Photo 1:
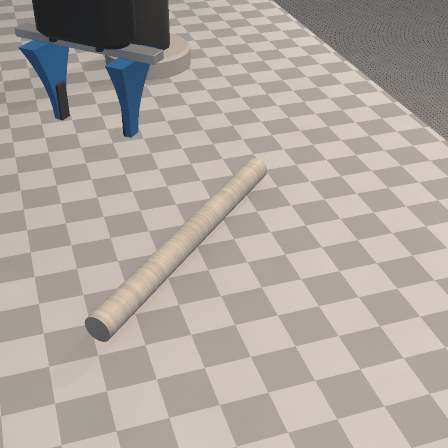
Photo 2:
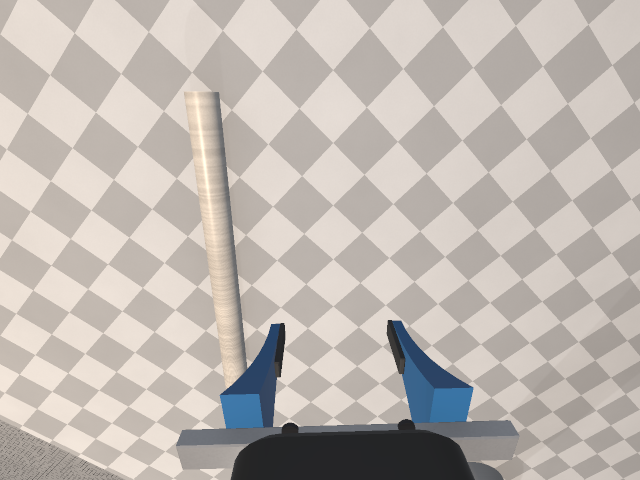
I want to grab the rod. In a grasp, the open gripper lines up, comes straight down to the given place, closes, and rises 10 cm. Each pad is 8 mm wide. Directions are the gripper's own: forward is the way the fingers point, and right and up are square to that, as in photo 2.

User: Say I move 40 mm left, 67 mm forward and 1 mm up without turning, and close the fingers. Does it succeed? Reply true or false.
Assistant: false

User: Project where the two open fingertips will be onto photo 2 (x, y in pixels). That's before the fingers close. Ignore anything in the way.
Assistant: (232, 264) and (305, 262)

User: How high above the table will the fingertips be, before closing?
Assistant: 7 mm

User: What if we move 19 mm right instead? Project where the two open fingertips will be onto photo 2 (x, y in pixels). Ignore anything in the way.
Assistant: (326, 328) and (427, 325)

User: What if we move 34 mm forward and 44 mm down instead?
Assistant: (294, 351) and (371, 349)
